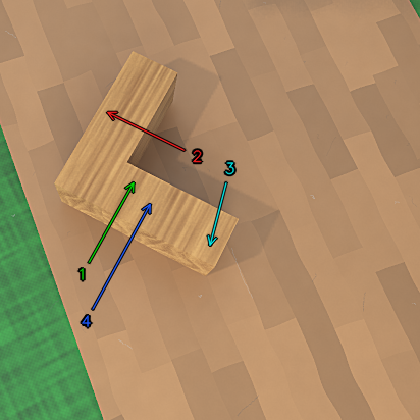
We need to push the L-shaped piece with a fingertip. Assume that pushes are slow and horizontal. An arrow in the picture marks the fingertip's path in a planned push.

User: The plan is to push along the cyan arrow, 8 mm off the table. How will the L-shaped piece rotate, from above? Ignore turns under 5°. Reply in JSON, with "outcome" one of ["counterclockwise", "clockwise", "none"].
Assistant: {"outcome": "clockwise"}

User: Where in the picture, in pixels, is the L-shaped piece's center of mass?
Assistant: [138, 173]

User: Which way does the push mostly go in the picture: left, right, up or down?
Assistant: down
